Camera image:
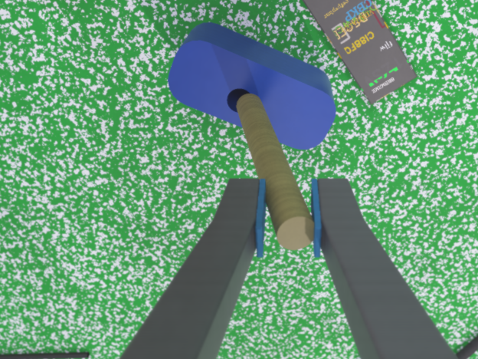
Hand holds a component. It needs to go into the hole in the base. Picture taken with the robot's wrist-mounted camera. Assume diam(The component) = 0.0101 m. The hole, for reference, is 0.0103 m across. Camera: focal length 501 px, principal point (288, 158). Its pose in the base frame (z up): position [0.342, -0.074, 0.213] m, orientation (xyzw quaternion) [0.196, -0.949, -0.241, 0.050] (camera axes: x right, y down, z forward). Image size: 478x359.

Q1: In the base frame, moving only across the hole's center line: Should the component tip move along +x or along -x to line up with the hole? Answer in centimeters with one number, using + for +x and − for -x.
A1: 0.4
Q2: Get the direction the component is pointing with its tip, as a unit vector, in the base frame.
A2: [0.19, 0.08, -0.98]
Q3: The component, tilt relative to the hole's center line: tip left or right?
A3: left
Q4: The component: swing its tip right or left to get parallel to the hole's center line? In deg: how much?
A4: 12° right
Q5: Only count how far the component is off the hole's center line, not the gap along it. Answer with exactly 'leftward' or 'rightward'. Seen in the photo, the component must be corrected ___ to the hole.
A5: leftward
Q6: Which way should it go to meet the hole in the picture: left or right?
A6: Left
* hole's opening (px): (239, 100)
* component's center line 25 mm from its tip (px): (259, 133)
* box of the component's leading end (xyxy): [236, 93, 262, 117]
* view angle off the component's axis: 23°
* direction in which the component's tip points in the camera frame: [-0.21, -0.47, 0.86]
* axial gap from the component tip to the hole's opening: 0.4 cm
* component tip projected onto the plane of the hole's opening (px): (249, 102)
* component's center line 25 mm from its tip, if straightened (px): (244, 133)
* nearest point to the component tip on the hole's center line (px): (239, 104)
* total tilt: 12°
